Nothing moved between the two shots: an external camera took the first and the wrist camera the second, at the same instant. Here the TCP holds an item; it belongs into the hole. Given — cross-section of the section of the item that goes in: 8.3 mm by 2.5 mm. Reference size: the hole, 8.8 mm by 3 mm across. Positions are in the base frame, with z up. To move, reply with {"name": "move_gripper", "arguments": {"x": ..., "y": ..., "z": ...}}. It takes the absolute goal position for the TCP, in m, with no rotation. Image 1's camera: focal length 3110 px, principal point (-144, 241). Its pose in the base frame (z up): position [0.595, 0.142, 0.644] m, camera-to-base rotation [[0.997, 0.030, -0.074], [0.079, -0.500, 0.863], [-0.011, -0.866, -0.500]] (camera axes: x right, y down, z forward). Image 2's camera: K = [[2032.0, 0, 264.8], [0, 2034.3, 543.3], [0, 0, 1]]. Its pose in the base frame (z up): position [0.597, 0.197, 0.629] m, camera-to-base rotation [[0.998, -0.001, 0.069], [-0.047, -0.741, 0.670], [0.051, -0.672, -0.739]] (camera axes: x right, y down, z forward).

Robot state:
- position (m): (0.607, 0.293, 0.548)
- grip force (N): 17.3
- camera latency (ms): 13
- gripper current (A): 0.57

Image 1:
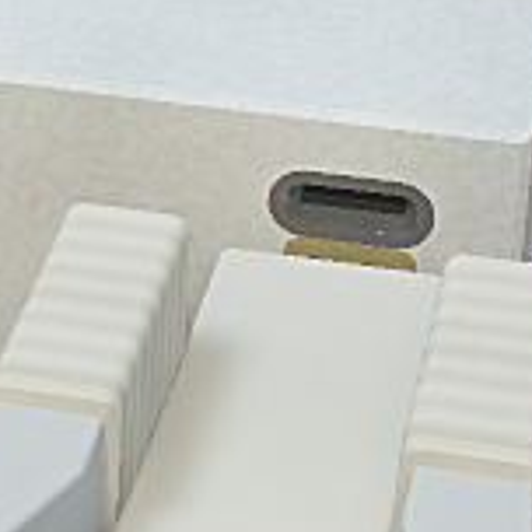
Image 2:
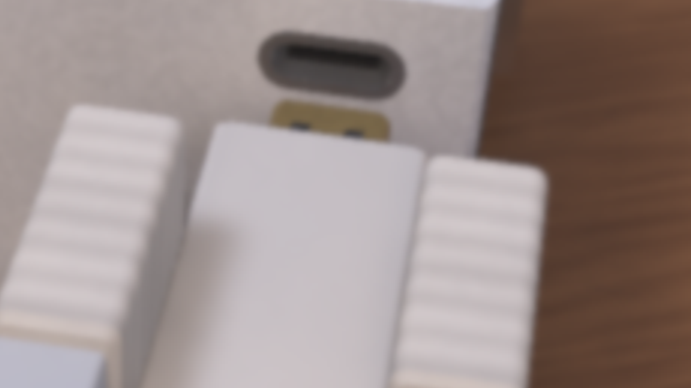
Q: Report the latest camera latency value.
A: 13 ms

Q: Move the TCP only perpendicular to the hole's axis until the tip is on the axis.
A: {"name": "move_gripper", "arguments": {"x": 0.606, "y": 0.293, "z": 0.548}}
